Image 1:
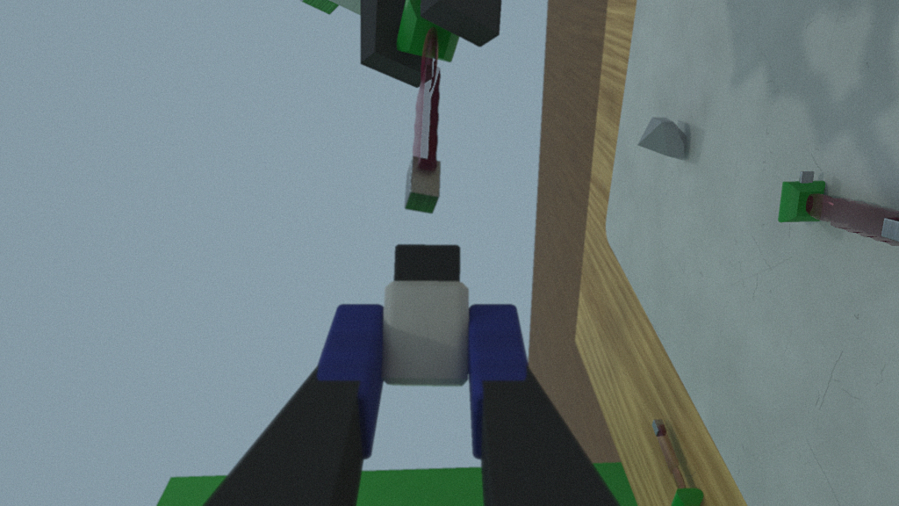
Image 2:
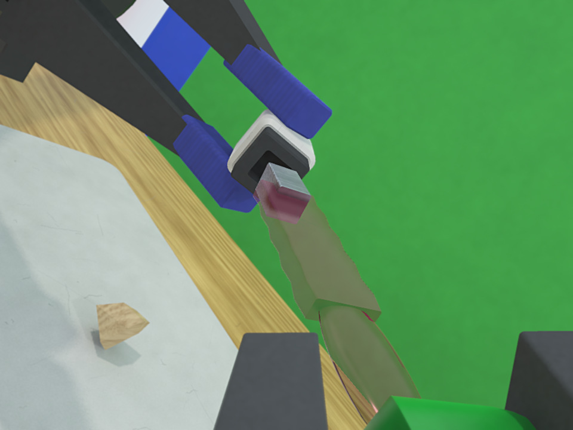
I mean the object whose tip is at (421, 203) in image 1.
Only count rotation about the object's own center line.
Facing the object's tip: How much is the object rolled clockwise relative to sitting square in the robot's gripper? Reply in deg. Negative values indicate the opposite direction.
-27
